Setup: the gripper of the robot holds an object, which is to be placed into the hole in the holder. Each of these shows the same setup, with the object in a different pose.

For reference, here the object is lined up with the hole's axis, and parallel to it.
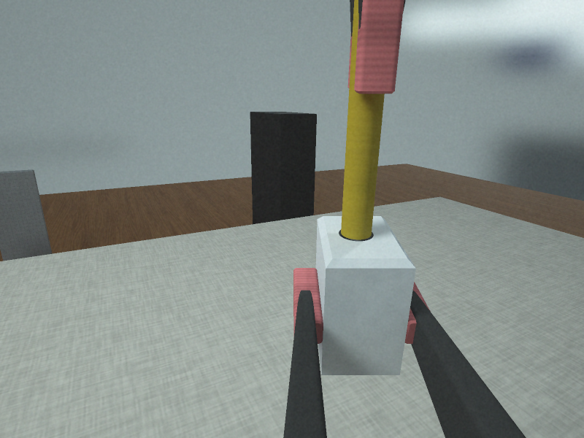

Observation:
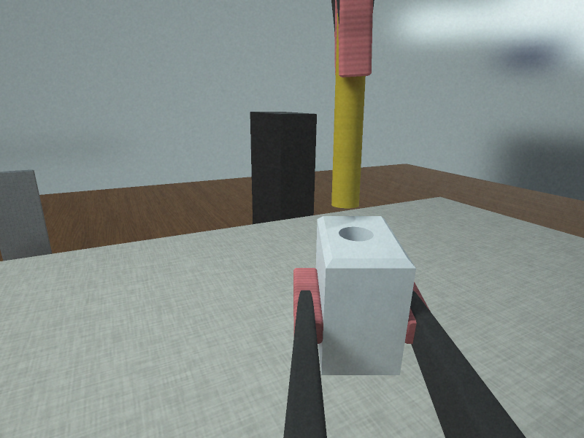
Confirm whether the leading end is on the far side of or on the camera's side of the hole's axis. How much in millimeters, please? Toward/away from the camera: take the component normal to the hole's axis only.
far side, 11.4 mm

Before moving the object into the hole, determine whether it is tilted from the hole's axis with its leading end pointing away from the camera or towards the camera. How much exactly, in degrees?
towards, 8 deg
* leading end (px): (345, 205)
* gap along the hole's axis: 3.5 mm

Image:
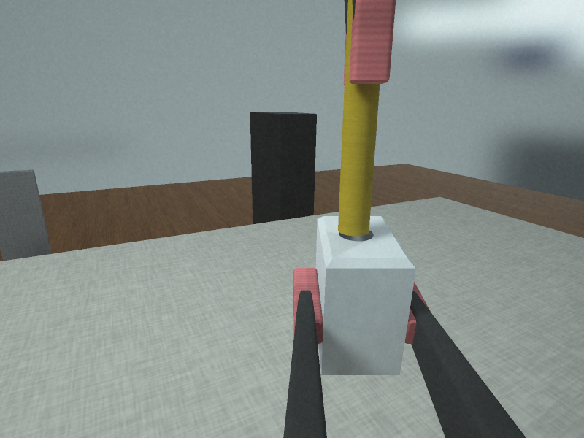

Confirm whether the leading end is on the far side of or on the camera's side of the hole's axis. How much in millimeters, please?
camera's side, 1.6 mm

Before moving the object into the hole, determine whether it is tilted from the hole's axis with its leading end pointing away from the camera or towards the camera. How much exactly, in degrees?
towards, 4 deg
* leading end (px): (353, 230)
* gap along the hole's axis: 1.5 mm

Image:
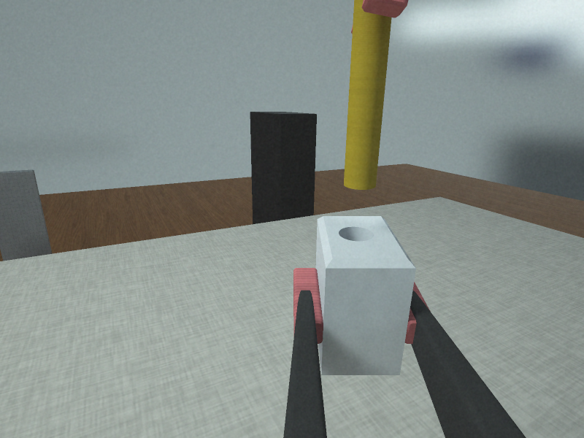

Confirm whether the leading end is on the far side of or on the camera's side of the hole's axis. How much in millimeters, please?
far side, 0.1 mm

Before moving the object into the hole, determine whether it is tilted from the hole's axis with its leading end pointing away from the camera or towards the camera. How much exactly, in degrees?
0 deg
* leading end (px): (359, 185)
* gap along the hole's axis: 13.1 mm

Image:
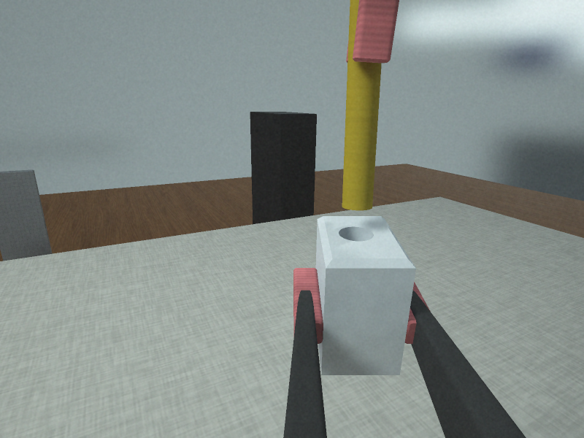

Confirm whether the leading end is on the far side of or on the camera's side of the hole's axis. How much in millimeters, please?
far side, 3.0 mm

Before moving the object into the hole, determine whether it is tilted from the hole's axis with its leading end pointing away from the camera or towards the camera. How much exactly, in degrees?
towards, 6 deg
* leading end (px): (357, 206)
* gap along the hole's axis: 6.3 mm

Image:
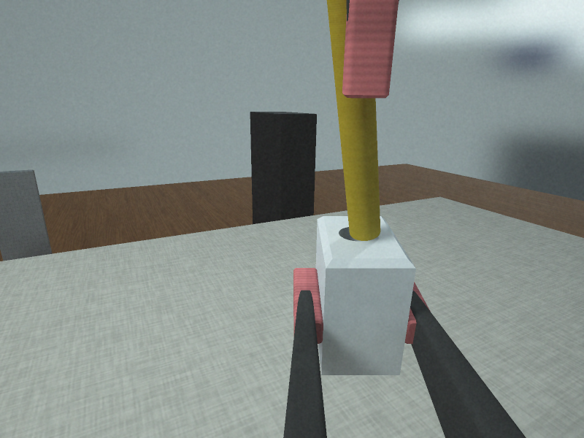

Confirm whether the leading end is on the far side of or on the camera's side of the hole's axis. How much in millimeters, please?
camera's side, 0.7 mm

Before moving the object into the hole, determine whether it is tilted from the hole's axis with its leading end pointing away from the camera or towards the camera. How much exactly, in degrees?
away, 13 deg
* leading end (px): (364, 231)
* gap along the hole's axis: 1.2 mm

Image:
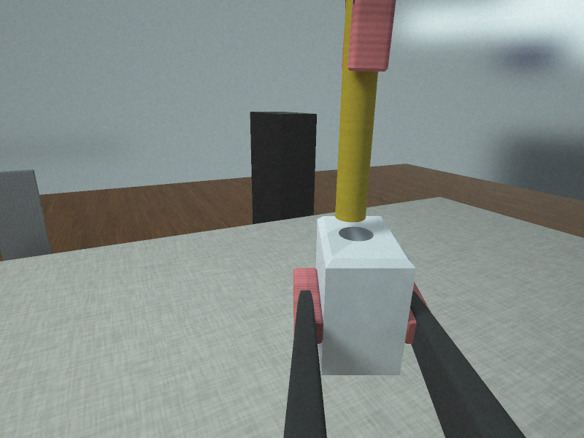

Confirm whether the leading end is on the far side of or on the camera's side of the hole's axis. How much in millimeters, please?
far side, 1.0 mm

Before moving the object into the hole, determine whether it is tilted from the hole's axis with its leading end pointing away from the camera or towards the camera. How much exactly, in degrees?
0 deg
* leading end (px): (350, 216)
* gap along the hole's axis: 4.3 mm

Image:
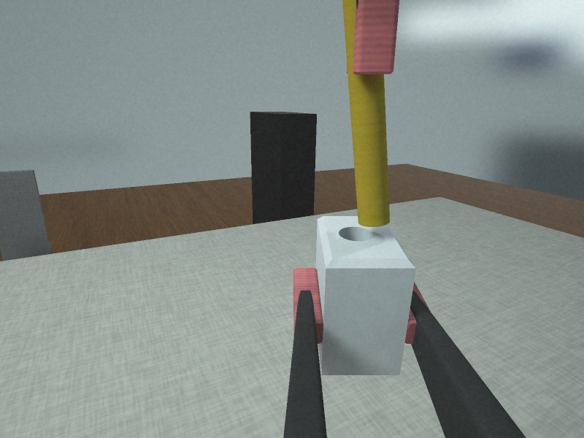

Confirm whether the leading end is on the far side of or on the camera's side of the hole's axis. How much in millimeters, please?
camera's side, 0.4 mm

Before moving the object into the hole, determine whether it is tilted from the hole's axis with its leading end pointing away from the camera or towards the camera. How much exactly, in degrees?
towards, 2 deg
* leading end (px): (373, 221)
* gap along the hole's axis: 4.0 mm
